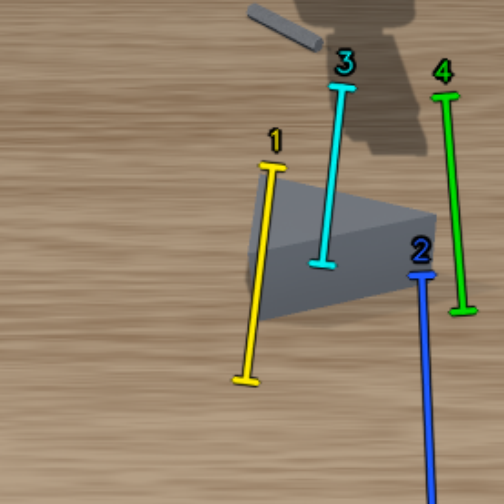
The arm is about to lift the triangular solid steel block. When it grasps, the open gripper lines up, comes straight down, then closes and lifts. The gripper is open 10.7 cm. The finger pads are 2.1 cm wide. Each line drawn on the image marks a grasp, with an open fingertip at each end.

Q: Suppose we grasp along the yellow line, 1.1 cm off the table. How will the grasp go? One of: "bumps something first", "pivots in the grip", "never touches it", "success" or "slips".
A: success
